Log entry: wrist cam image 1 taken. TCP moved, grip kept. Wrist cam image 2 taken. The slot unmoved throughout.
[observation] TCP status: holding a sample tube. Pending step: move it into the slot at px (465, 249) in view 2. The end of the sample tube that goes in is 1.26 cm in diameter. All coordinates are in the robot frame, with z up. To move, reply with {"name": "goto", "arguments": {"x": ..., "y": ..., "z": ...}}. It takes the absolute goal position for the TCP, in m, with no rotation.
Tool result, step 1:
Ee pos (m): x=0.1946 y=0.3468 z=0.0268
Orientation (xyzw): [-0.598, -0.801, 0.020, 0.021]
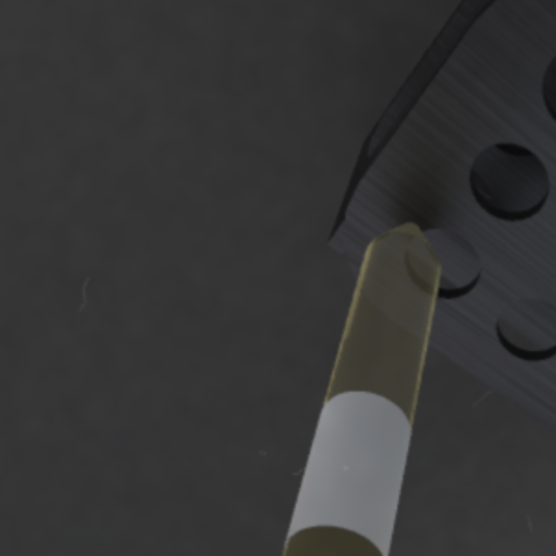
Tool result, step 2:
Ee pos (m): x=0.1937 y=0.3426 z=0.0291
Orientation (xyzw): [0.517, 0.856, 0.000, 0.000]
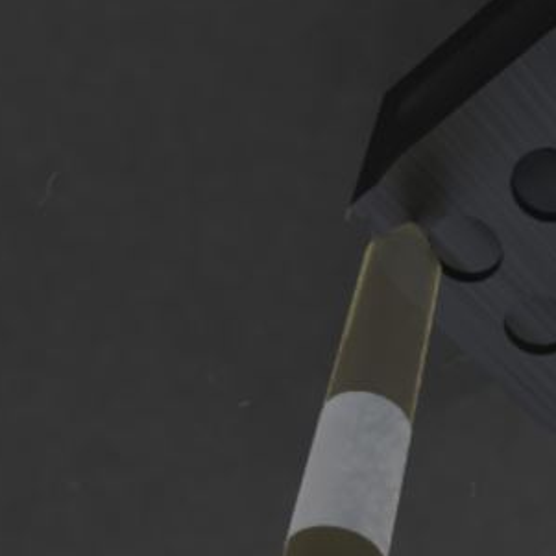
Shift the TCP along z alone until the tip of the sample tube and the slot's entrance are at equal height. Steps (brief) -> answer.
Now at x=0.1937 y=0.3426 z=0.0291
Move by x=0.0000 y=0.0000 z=-0.0024
x: 0.1937 + 0.0000 = 0.1937
y: 0.3426 + 0.0000 = 0.3426
z: 0.0291 - 0.0024 = 0.0267
Final answer: {"name": "goto", "arguments": {"x": 0.1937, "y": 0.3426, "z": 0.0267}}

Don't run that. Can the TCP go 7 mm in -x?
{"name": "goto", "arguments": {"x": 0.1867, "y": 0.3426, "z": 0.0291}}

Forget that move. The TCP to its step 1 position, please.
{"name": "goto", "arguments": {"x": 0.1946, "y": 0.3468, "z": 0.0268}}
